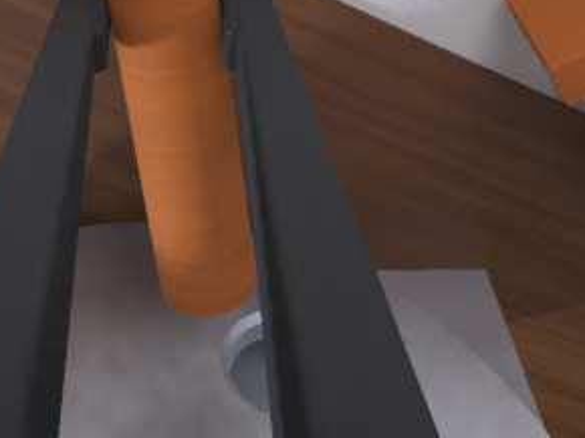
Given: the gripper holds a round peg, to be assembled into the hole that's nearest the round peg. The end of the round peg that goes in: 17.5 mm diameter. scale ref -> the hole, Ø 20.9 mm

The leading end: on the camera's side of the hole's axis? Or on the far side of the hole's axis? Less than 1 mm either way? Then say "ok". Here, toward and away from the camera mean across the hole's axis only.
camera's side
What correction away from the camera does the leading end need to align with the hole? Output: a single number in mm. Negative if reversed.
4.6
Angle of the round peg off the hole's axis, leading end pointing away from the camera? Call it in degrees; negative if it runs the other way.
-8
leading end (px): x=208, y=281
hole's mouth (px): x=281, y=359
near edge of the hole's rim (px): x=284, y=408
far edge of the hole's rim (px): x=279, y=315
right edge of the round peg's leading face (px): x=257, y=278
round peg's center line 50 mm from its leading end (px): x=168, y=31
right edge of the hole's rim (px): x=334, y=360
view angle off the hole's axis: 37°
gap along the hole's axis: 26.6 mm
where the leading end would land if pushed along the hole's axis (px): x=213, y=378
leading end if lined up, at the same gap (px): x=282, y=262
